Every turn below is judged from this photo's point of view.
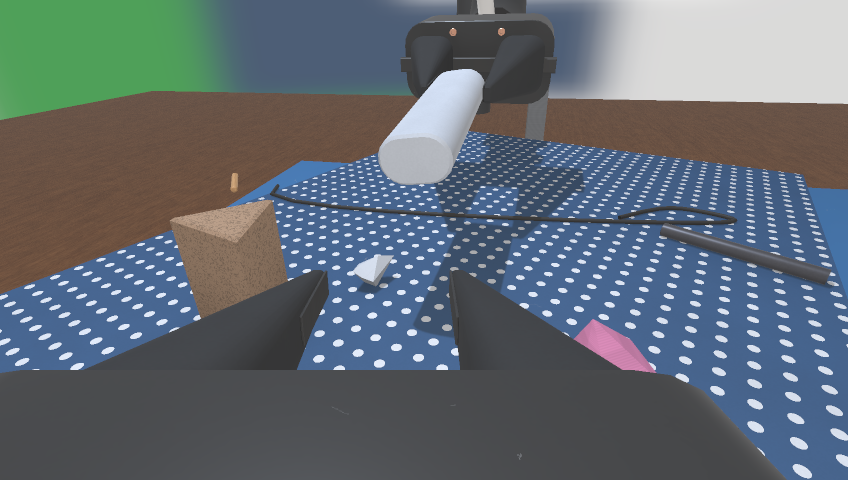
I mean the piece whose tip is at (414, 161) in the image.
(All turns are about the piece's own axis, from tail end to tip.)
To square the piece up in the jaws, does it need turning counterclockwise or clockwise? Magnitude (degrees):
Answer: 8 deg clockwise
